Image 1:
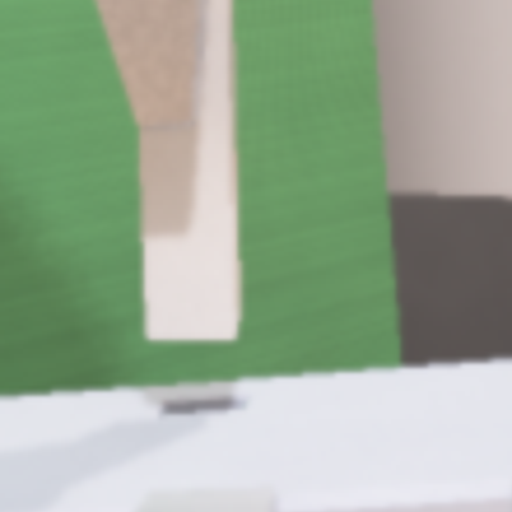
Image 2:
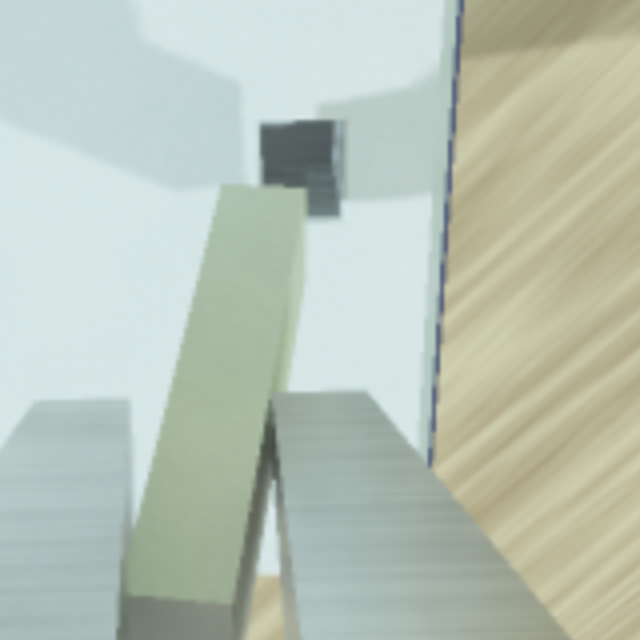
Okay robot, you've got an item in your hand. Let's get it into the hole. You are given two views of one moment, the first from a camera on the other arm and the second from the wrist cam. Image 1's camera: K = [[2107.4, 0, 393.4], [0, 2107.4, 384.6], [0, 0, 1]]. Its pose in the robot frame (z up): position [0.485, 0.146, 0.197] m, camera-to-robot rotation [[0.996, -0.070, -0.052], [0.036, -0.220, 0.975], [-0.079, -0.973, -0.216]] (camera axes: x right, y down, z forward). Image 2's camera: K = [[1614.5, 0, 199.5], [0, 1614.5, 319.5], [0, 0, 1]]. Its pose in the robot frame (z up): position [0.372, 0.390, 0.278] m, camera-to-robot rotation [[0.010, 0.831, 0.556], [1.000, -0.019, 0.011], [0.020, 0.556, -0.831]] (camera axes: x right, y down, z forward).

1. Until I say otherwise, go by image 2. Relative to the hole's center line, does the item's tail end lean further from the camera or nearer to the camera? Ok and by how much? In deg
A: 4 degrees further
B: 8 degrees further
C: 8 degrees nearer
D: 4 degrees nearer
A

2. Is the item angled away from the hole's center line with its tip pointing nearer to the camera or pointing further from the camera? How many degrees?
4 degrees nearer

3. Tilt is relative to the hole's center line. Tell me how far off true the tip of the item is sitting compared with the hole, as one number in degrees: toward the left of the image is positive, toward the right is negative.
-10°

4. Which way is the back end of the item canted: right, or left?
It's canted left.

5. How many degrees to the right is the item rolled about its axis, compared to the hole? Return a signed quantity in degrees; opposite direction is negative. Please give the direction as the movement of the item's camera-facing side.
0

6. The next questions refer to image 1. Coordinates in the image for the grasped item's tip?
(193, 327)

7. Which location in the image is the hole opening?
(203, 404)

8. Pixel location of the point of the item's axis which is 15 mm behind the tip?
(190, 210)

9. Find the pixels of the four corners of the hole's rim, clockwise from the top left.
(164, 400), (249, 394), (243, 408), (155, 415)

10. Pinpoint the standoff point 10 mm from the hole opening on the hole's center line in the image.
(195, 326)

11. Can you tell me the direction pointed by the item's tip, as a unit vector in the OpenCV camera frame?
[-0.01, 0.92, 0.38]

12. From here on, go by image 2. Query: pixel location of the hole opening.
(302, 172)

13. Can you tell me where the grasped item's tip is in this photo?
(264, 233)

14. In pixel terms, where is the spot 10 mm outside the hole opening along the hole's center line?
(310, 224)

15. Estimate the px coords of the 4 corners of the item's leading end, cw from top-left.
(221, 183), (306, 188), (305, 281), (224, 276)

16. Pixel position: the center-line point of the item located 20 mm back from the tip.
(235, 374)

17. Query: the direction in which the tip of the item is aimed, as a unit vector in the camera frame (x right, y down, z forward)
[0.15, -0.63, 0.77]

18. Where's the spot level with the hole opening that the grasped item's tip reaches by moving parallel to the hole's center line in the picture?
(258, 177)

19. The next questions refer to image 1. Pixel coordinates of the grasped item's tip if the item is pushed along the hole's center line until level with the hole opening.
(202, 412)
